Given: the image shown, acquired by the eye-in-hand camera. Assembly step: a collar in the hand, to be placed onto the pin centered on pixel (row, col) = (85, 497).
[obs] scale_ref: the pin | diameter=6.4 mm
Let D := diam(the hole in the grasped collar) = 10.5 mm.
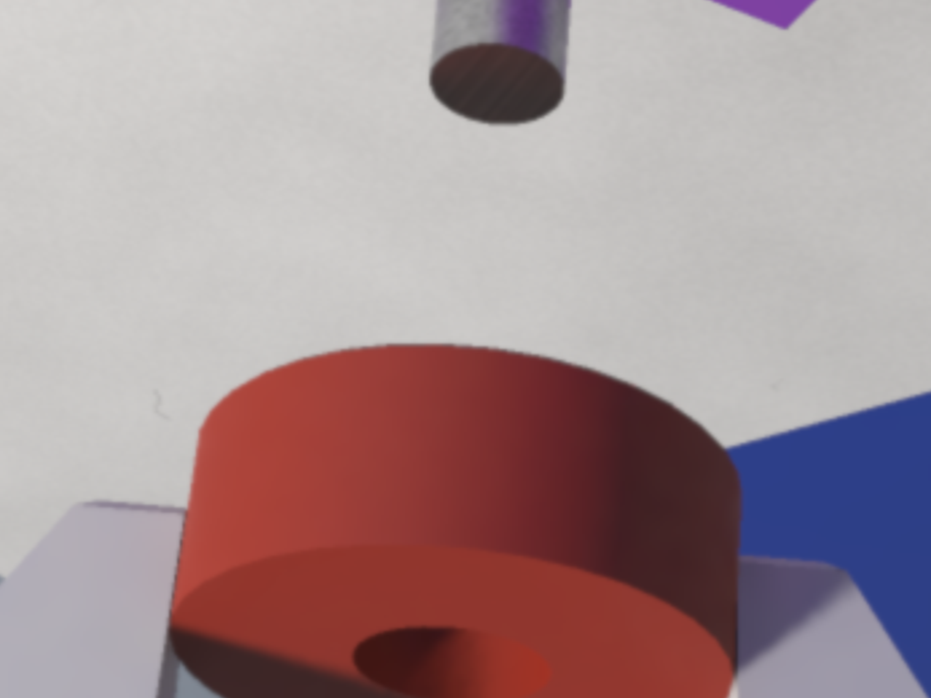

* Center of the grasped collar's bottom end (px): [470, 478]
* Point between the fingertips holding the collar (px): [462, 549]
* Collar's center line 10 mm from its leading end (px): [453, 648]
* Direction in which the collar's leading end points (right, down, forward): [0.07, -0.92, 0.40]
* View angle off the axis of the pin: 54°
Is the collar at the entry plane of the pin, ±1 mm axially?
No
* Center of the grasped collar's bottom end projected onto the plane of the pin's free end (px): [481, 335]
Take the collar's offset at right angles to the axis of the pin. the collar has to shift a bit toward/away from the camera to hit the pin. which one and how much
toward, 23.4 mm
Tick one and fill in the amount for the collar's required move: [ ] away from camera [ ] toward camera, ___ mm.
Toward camera, 23.4 mm
